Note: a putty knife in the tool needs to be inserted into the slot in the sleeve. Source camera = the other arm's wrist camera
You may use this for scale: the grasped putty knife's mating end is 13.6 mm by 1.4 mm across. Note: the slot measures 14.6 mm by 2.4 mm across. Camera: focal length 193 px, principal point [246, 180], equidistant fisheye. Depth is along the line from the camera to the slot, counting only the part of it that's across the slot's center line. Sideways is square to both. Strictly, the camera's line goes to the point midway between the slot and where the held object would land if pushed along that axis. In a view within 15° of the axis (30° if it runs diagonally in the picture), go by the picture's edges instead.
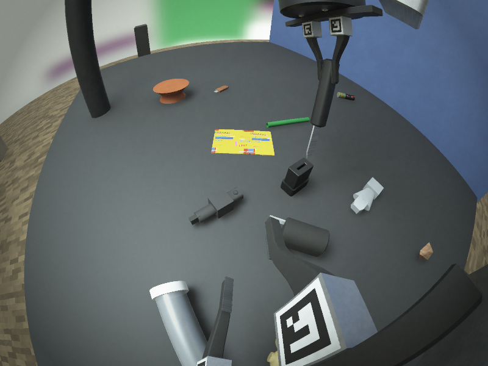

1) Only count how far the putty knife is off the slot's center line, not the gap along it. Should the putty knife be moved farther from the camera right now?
No
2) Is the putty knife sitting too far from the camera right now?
Yes
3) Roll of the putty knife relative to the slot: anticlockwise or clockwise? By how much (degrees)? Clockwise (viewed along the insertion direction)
Can't tell exactly from this view: probably between 11° clockwise and 17° anticlockwise. A closer look or another angle would help.
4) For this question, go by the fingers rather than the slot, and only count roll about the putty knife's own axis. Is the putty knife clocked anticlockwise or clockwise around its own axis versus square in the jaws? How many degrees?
Hard to tell from this view: somewhere between 2° clockwise and 27° anticlockwise. A closer look or another angle would help.
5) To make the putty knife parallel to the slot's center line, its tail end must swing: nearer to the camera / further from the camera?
Nearer
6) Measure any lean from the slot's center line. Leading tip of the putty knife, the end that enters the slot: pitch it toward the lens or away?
Away
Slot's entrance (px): [301, 166]
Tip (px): [308, 157]
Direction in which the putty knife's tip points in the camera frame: [-0.14, 0.85, 0.52]
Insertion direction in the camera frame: [-0.07, 0.63, 0.78]
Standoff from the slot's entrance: 8.9 mm
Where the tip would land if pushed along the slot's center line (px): [306, 163]
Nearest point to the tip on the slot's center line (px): [304, 160]
